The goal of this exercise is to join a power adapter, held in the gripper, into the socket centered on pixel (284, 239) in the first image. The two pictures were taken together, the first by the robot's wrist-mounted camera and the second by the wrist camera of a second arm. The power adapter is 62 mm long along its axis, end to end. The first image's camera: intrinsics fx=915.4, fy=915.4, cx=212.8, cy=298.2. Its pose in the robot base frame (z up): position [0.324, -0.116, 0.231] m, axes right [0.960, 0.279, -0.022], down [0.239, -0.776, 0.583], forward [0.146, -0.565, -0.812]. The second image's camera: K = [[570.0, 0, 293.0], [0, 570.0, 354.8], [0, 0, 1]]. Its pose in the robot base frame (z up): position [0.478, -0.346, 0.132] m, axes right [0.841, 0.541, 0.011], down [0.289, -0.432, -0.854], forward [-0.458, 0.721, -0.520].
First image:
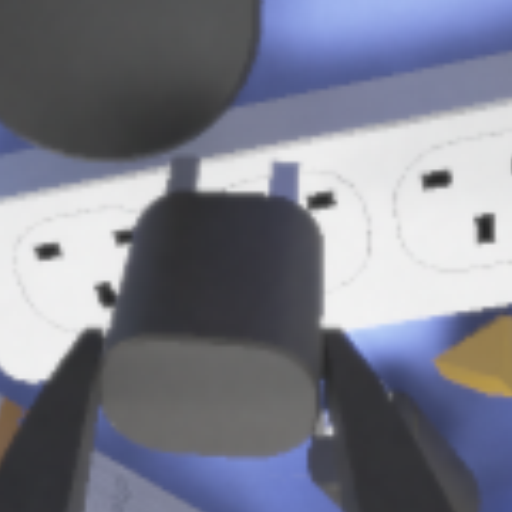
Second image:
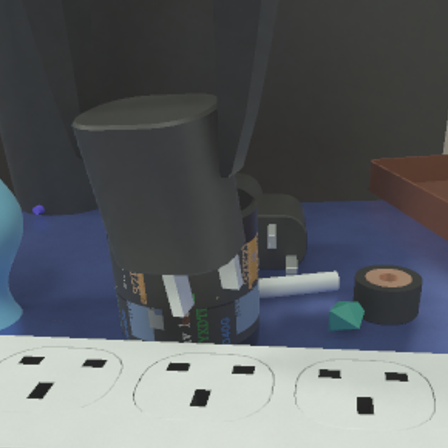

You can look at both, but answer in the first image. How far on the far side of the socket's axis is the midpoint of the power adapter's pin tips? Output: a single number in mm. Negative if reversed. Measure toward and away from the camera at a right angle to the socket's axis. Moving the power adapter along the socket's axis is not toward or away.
-23
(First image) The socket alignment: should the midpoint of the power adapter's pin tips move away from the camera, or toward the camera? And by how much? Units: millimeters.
away, 23 mm
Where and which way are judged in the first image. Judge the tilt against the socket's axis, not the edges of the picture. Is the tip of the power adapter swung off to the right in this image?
Yes.
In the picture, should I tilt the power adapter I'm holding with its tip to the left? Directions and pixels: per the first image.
Yes
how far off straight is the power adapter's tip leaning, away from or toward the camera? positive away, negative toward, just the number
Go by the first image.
-7°
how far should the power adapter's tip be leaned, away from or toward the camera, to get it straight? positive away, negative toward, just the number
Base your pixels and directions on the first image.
+7°
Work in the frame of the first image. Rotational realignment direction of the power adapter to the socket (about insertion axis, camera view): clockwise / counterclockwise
counterclockwise
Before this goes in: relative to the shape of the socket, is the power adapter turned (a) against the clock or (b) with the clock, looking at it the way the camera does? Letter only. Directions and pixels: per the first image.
b
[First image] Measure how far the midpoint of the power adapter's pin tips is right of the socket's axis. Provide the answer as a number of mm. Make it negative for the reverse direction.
-12
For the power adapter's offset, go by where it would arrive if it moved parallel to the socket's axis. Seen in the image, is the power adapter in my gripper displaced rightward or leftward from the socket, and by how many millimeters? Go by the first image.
Leftward, 12 mm
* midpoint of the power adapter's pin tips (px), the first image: (235, 199)
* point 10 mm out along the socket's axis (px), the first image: (286, 260)
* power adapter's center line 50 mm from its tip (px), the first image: (214, 355)
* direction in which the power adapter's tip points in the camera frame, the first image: [0.10, -0.68, 0.73]
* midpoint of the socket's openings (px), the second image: (205, 384)
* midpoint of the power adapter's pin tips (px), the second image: (193, 299)
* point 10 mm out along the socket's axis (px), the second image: (203, 357)
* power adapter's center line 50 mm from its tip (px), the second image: (157, 152)
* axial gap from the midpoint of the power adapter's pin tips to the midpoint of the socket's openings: 18 mm
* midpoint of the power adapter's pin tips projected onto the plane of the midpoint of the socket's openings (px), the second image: (197, 345)
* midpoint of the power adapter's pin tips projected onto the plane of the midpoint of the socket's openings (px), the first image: (236, 162)
